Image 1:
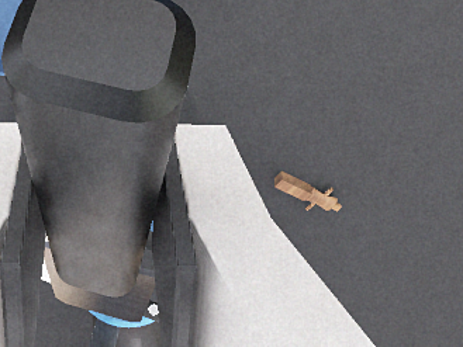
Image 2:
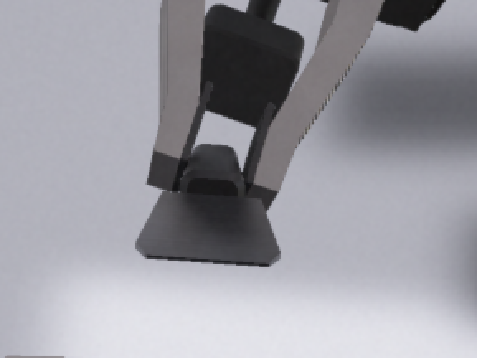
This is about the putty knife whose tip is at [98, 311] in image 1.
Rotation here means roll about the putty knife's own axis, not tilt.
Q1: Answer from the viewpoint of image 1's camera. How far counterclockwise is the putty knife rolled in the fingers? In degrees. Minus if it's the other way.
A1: -14.1
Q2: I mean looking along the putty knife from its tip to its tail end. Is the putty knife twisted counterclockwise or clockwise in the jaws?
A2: Counterclockwise
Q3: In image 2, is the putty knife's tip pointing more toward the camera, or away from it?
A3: Toward
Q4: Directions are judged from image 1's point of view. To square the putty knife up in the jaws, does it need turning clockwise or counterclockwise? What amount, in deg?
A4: Counterclockwise, 14.1 degrees
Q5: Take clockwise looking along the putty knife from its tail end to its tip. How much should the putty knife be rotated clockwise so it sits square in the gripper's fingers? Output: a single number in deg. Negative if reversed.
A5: -14.1
